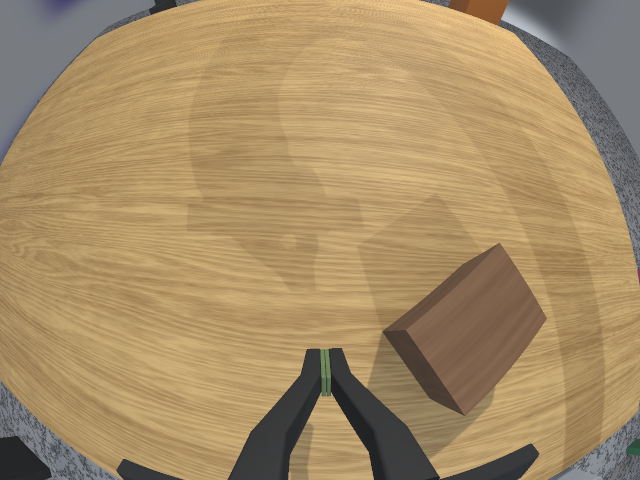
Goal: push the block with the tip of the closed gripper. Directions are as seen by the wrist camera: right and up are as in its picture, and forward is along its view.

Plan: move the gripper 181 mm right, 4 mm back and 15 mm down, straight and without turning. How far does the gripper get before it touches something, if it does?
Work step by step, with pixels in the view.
Path of the gripper's tip: (324, 358) to (573, 339)
Height above the table: 41 mm to 41 mm
After 39 mm, a finger hits the block at (417, 350).
Answer: About 39 mm
